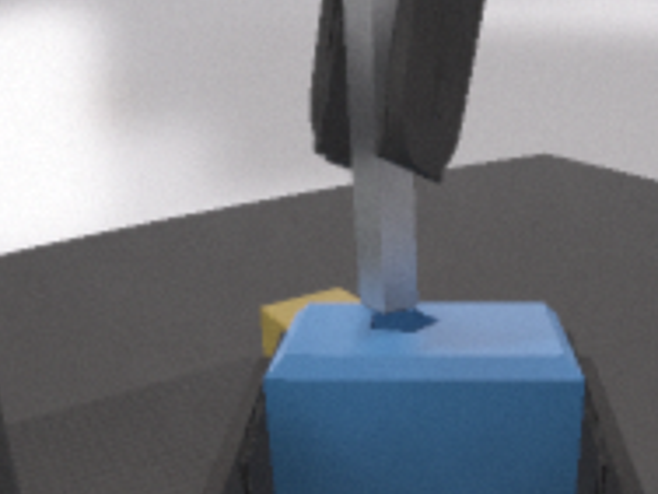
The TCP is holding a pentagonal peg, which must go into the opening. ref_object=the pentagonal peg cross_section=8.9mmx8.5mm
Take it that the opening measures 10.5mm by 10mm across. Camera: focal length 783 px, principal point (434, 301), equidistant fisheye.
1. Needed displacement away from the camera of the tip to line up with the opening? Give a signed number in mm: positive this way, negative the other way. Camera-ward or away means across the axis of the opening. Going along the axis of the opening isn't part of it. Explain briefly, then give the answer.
Tip at (390, 303), opening at (402, 320)
Gap along the axis ≈ 0.6 mm
Pushed straight in, it lands at (390, 307)
Its miss has a component of 13.5 px away from the camera
Scale that way ≈ 2.13 px/mm
Offset = 13.5 / 2.13 = 6.3 mm
So: -6.3

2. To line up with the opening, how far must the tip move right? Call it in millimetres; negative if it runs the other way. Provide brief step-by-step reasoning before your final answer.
Tip at (390, 303), opening at (402, 320)
Gap along the axis ≈ 0.6 mm
Pushed straight in, it lands at (390, 307)
Its miss has a component of 11.3 px left
Scale that way ≈ 6.63 px/mm
Offset = 11.3 / 6.63 = 1.7 mm
So: 1.7

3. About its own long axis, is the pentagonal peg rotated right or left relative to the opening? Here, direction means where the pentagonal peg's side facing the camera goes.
Left

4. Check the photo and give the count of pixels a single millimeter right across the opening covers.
6.8
